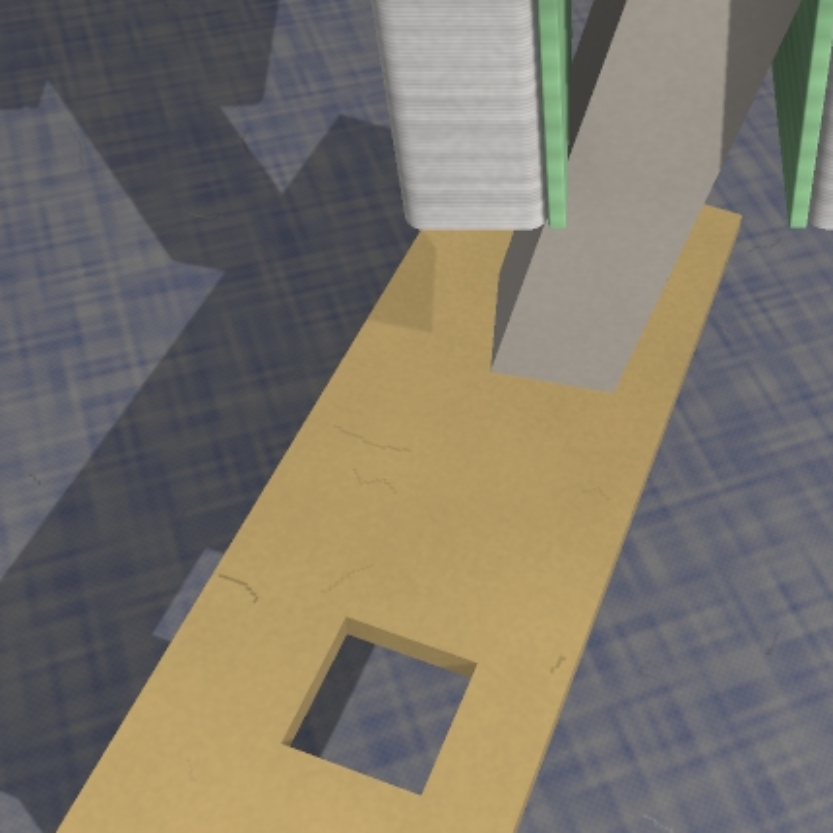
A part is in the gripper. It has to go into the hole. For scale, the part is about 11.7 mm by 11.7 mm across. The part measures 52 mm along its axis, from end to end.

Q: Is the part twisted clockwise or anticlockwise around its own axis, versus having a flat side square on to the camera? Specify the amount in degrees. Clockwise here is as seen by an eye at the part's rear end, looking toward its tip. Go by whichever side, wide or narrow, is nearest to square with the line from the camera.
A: Anticlockwise, 15°
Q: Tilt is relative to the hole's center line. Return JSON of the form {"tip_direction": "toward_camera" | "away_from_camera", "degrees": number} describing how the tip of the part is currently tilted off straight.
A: {"tip_direction": "away_from_camera", "degrees": 4}
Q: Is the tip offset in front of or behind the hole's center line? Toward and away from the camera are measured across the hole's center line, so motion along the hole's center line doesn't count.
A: Behind
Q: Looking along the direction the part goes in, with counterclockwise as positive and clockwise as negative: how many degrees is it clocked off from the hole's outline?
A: 18°
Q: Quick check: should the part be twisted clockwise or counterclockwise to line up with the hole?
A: clockwise
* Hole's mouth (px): (382, 702)
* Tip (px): (555, 331)
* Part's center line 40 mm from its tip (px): (681, 22)
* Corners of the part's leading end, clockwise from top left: (499, 273), (615, 295), (613, 393), (490, 371)
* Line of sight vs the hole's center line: 27°
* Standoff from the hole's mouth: 20.8 mm
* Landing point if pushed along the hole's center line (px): (540, 463)
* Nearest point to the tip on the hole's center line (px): (380, 576)
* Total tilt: 10°
